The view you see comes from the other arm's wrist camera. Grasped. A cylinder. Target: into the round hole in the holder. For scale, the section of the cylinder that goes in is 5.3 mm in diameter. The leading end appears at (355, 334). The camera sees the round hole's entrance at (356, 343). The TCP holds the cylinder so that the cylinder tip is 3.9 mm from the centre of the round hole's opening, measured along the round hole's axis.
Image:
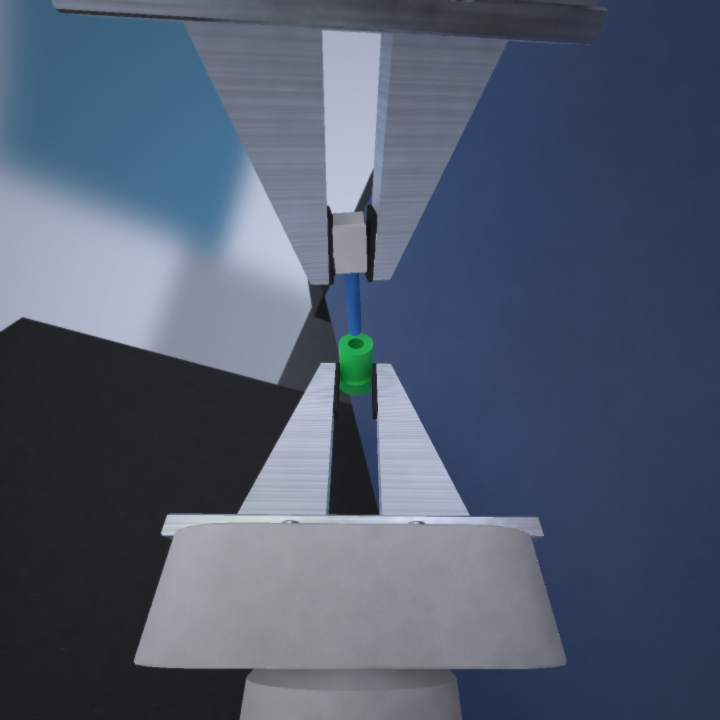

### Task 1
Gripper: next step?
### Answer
Swing the cylinder's rear end 3 degrees right, pivoting on its leading end. Move the cylinder 1.3 mm to the near side. Then guide it straight in.
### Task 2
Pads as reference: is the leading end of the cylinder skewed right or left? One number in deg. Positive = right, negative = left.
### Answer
4
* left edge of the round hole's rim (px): (348, 343)
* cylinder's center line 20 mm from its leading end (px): (352, 293)
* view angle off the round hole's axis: 49 degrees
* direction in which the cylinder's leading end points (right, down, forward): [0.04, 0.71, 0.70]
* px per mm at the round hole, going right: 2.4
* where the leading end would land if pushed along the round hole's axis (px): (355, 341)
